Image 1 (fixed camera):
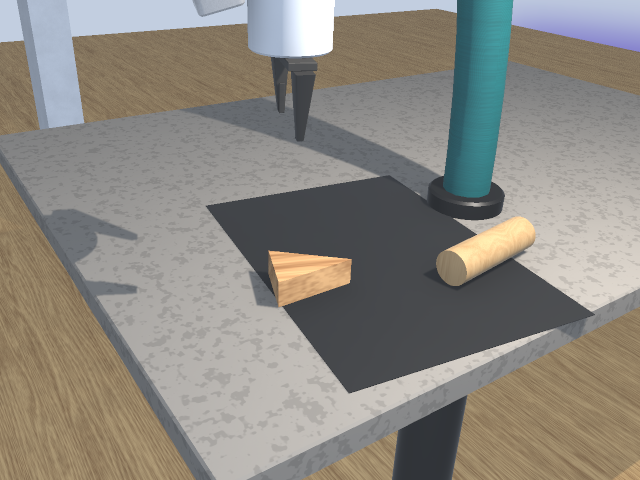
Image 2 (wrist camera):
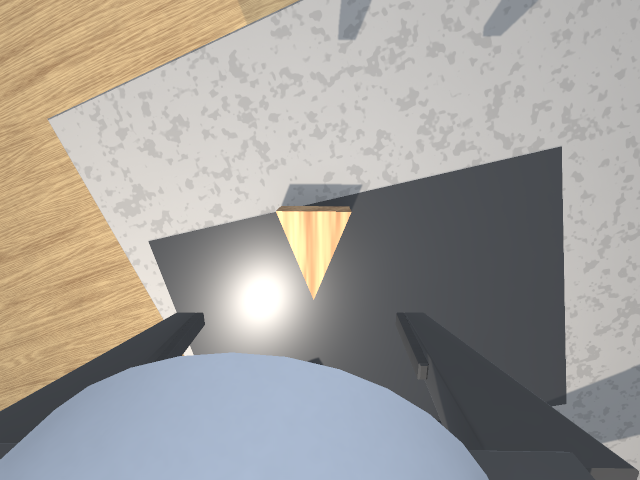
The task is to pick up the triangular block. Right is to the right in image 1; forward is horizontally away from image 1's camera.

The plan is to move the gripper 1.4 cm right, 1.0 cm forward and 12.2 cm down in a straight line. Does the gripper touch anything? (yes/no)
no
